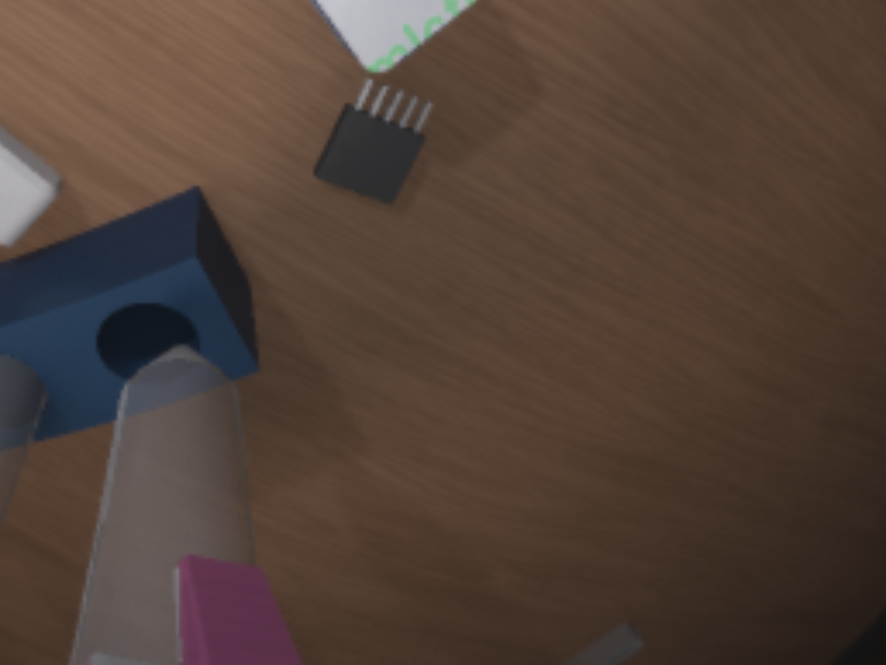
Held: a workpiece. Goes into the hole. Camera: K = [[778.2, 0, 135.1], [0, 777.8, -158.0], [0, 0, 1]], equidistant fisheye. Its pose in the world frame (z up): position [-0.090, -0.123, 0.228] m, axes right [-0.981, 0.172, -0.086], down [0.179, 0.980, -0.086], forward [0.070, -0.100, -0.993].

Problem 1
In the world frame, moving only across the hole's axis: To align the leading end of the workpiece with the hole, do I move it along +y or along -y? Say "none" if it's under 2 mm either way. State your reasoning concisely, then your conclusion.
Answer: Move right ≈ -8.4 mm, along [-0.97, 0.24, 0.00]
Move farther from the camera ≈ 5.0 mm, along [0.24, 0.97, 0.00]
y: -8.4 × 0.24 + 5.0 × 0.97 = 2.8 mm
Final answer: +y

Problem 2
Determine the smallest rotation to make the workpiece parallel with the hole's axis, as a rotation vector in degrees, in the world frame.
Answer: [-2, 1, 0]

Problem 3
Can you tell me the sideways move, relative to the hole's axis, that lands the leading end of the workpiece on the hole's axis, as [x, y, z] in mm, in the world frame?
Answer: [9.4, 2.9, 0.0]

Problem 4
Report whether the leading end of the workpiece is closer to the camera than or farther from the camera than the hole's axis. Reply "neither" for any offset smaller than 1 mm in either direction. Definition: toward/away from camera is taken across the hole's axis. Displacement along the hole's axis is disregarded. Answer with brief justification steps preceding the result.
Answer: Tip at (181, 356), hole at (148, 345)
Gap along the axis ≈ 11.8 mm
Pushed straight in, it lands at (183, 331)
Its miss has a component of 16.2 px closer to the camera
Scale that way ≈ 3.21 px/mm
Offset = 16.2 / 3.21 = 5.0 mm
Final answer: Closer

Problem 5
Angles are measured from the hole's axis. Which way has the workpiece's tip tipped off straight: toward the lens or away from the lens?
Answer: Away from the lens, by 3°.

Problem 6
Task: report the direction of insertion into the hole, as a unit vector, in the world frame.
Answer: [0.00, 0.00, -1.00]
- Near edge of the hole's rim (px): (152, 303)
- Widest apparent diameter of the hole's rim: 103 px
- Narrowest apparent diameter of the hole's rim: 81 px
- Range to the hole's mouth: 20.8 cm
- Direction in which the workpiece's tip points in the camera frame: [0.07, 0.13, 0.99]
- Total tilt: 3 degrees
